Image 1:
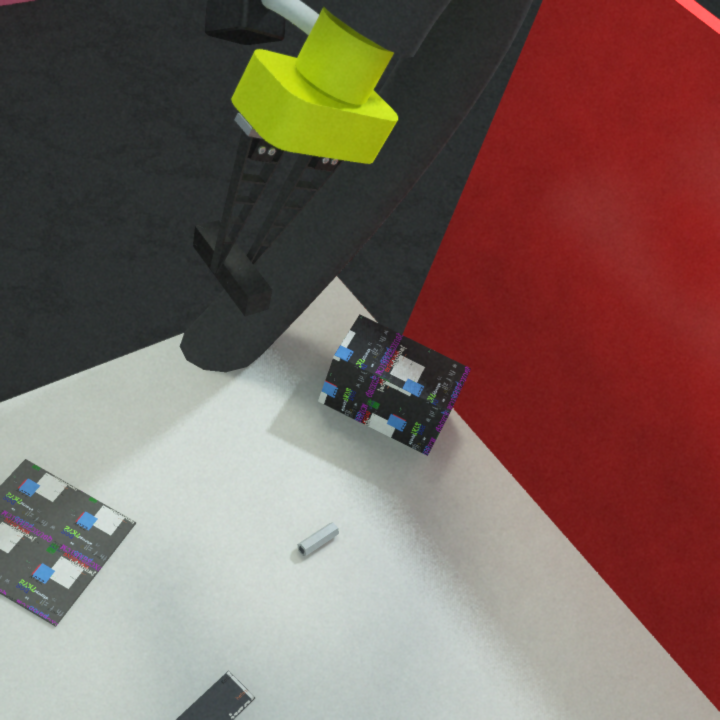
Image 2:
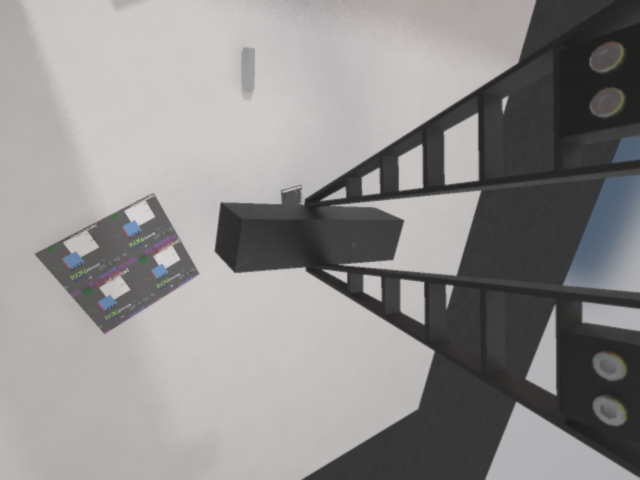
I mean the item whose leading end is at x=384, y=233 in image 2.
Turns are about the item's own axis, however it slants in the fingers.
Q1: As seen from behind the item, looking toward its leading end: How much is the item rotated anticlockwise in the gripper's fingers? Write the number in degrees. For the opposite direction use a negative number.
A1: -20.6
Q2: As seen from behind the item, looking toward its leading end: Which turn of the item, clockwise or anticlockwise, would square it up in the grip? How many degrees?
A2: Anticlockwise, 20.6°
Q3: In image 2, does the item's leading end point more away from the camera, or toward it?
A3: Away
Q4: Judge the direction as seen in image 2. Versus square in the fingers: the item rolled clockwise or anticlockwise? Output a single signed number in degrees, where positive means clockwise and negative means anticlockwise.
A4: 20.6
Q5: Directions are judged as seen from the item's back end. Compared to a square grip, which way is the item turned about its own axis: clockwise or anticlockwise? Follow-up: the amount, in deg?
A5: Clockwise, 20.6°
